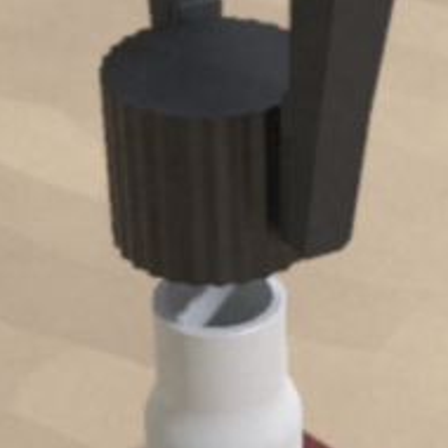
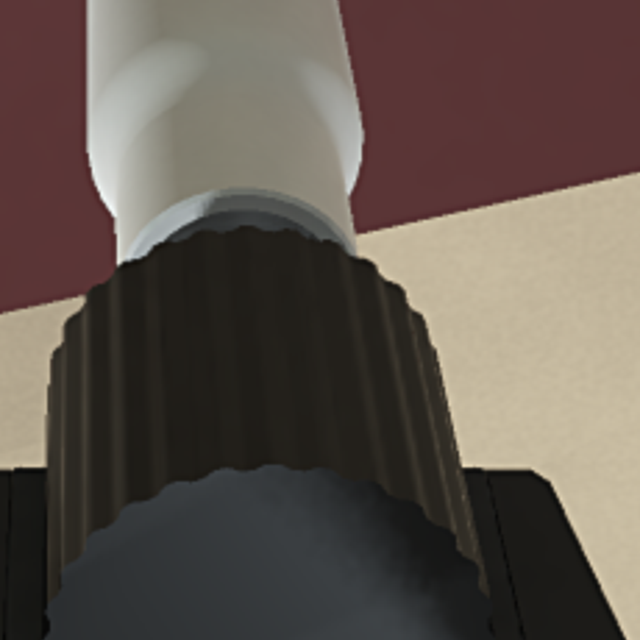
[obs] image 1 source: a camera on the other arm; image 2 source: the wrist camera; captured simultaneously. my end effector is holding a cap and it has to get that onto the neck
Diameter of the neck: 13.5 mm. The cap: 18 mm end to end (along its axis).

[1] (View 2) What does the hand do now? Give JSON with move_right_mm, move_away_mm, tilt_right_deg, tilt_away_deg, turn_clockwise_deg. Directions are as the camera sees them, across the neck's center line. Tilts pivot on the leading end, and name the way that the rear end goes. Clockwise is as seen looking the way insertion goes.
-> {"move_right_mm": 0.3, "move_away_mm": 0.2, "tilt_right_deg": 0, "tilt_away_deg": 0, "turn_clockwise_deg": 0}
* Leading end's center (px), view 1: [216, 228]
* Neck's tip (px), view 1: [218, 295]
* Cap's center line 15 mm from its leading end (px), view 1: [210, 89]
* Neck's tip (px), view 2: [240, 294]
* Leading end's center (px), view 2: [243, 389]
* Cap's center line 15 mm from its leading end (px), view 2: [264, 603]
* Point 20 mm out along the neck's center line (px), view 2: [266, 555]
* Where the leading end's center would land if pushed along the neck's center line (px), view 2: [234, 292]
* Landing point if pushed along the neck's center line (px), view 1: [218, 298]
